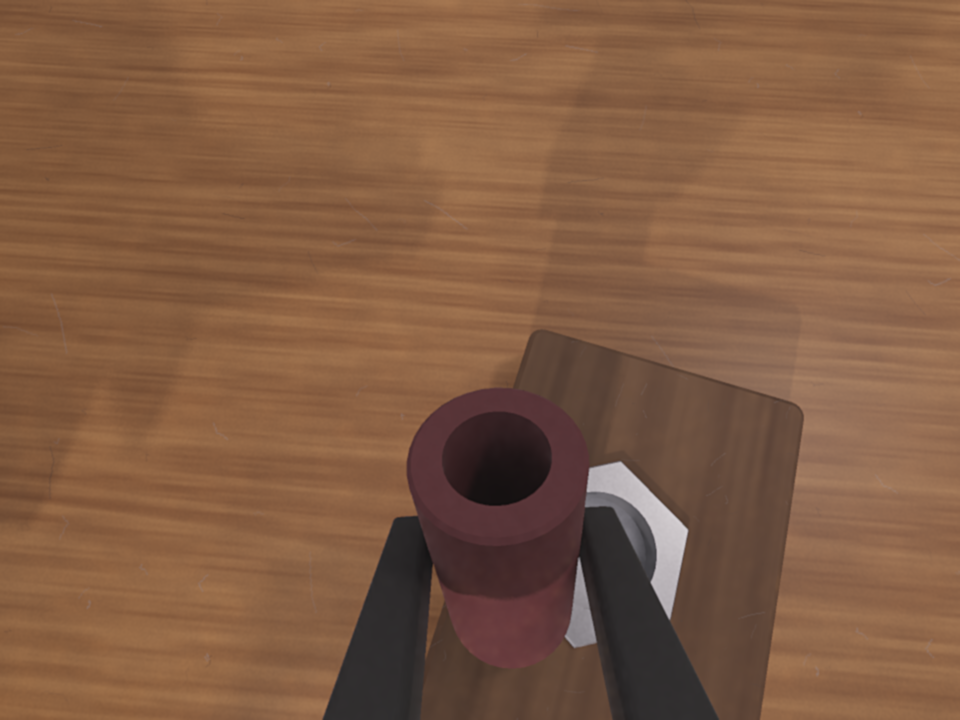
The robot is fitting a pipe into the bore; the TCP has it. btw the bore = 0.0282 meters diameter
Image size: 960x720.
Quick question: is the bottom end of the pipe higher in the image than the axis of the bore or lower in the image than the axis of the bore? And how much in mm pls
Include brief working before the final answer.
Tip at (510, 602), bore at (599, 549)
Gap along the axis ≈ 6.9 mm
Pushed straight in, it lands at (509, 601)
Its miss has a component of 51.7 px toward the bottom of the picture
Scale that way ≈ 4.37 px/mm
Offset = 51.7 / 4.37 = 11.8 mm
Answer: 11.8 mm lower
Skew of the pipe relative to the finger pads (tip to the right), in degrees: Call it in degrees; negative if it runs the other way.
1
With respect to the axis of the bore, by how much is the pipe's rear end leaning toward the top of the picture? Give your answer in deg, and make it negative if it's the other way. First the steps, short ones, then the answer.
Tip at (510, 602)
50 mm back along its center line: (500, 494)
If it were straight, that would be at (525, 612)
The difference has a component of 118.7 px toward the top of the picture
At about 6.58 px/mm, that's 118.7 / 6.58 = 18.0 mm
Its rear end leans asin(18.0 / 50) = 21° that way, so its tip points toward the bottom of the picture
Answer: 21
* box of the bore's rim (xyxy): [542, 491, 656, 611]
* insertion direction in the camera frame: [0.01, 0.34, 0.94]
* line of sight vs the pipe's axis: 20 deg
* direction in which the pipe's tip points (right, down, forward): [0.08, 0.66, 0.75]
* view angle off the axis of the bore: 11 deg
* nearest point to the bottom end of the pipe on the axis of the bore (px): (604, 548)
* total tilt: 22 deg
